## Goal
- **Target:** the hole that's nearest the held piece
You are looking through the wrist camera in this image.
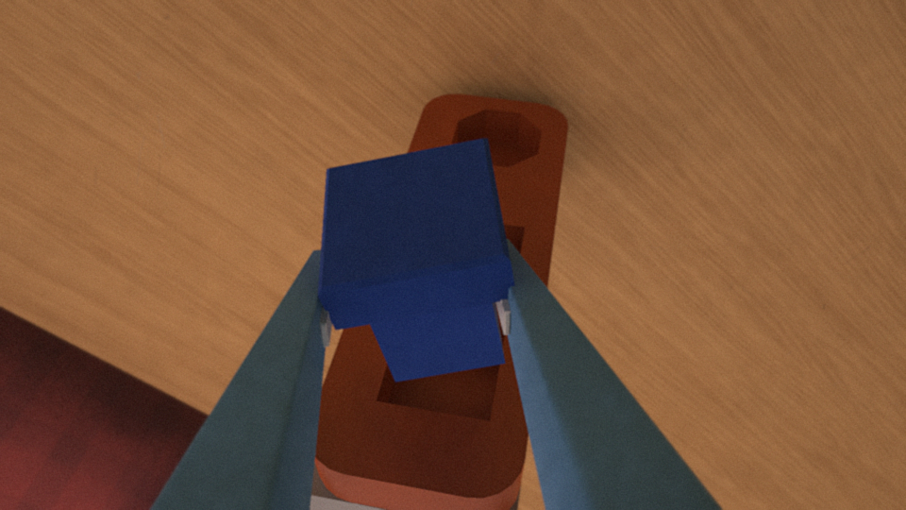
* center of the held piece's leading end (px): (445,327)
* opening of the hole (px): (444,362)
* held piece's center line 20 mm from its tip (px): (428,272)
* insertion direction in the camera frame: [-0.01, 0.67, 0.74]
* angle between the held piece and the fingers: 72°
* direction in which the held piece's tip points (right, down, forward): [0.17, 0.67, 0.73]
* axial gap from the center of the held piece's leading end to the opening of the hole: 18 mm
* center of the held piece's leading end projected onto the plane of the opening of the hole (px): (446,370)
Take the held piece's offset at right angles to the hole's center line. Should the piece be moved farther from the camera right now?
Yes
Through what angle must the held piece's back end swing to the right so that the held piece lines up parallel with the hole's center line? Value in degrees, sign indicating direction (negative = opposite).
10
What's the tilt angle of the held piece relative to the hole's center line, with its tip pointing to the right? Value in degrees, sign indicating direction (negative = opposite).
10
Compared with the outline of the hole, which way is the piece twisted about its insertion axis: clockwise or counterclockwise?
It's twisted counterclockwise.
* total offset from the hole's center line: 2 mm
